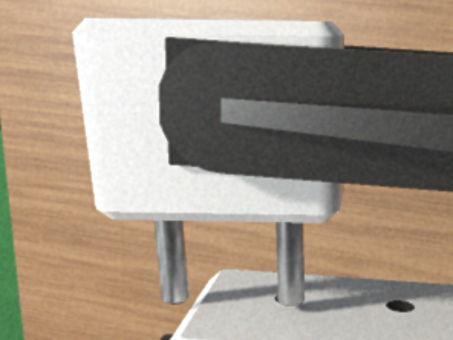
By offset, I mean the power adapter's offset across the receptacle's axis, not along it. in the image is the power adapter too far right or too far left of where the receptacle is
too far left
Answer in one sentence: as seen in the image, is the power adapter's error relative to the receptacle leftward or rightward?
Its error is leftward.
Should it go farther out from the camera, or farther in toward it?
Farther out from the camera, 2.3 mm.
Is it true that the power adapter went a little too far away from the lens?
No
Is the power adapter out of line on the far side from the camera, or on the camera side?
On the camera side, 2.3 mm.
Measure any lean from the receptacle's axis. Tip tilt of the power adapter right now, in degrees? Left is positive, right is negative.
-3°
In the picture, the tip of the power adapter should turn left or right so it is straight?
left
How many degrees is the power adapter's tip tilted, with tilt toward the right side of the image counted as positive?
3°
